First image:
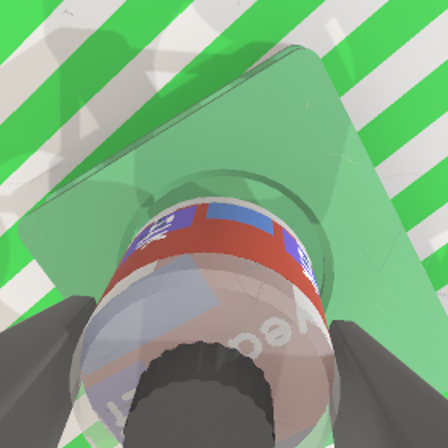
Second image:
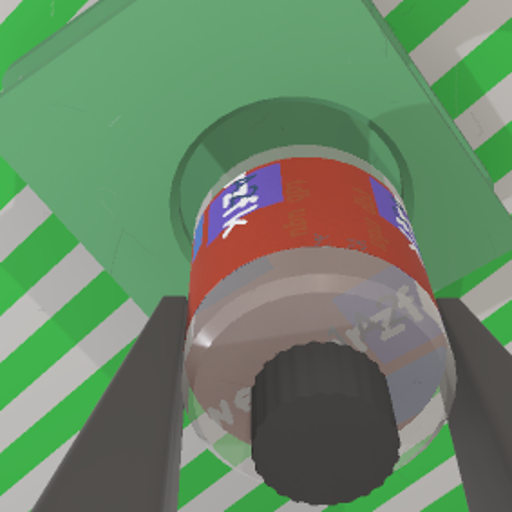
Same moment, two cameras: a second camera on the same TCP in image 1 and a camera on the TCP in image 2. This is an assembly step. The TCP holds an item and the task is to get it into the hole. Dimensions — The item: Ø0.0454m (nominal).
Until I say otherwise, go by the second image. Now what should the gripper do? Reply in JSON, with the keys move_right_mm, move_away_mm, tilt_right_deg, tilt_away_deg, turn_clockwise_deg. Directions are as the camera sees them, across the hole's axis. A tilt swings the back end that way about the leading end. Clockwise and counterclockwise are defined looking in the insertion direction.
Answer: {"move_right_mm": -1.4, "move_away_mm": -1.0, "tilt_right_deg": 0, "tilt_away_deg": 0, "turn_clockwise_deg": 0}
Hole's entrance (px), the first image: (225, 278)
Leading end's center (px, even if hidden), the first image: (217, 289)
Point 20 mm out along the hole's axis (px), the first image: (222, 310)
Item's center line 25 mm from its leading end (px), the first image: (211, 336)
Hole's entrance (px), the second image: (291, 208)
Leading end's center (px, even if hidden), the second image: (300, 236)
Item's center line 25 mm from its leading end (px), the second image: (309, 306)
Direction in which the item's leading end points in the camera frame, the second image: [0.01, -0.42, 0.91]
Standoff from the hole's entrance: 10 mm
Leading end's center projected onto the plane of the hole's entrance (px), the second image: (298, 212)
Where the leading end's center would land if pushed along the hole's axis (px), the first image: (219, 274)
